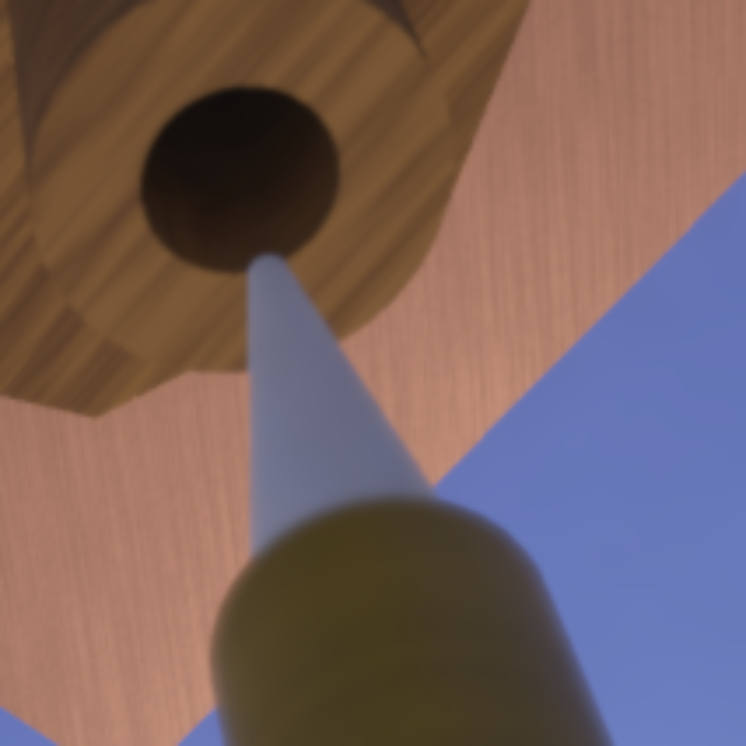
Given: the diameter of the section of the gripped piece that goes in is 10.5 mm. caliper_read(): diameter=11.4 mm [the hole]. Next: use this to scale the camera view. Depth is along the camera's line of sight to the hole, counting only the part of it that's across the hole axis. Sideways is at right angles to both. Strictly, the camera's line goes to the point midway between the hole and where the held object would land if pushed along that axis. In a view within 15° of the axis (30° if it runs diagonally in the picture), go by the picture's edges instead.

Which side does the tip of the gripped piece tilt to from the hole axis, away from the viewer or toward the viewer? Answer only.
Away
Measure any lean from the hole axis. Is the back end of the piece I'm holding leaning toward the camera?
Yes.
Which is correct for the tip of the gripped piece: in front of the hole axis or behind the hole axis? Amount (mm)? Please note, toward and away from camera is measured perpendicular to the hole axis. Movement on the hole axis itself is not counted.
Behind, 1.1 mm
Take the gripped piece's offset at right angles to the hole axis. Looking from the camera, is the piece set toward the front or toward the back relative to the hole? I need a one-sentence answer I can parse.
It is set toward the back.
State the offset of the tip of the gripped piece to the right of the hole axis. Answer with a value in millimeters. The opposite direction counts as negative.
0.2
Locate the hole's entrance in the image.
(239, 181)
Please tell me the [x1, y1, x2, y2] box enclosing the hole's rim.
[140, 85, 340, 274]
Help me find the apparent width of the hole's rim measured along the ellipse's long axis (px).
205 px
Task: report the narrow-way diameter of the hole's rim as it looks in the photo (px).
183 px
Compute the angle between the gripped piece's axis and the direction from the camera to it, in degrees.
22°
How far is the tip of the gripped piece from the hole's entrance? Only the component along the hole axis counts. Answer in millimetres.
10.8 mm
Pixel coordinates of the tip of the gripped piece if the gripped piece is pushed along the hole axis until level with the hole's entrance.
(247, 197)
